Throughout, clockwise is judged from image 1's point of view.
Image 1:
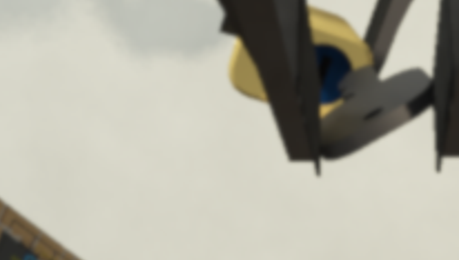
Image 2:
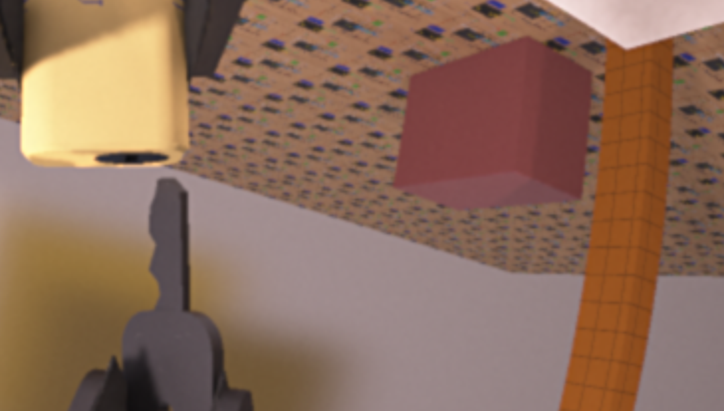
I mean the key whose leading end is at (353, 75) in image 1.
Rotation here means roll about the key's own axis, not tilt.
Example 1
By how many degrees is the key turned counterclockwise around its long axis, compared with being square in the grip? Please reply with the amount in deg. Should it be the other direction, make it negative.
27
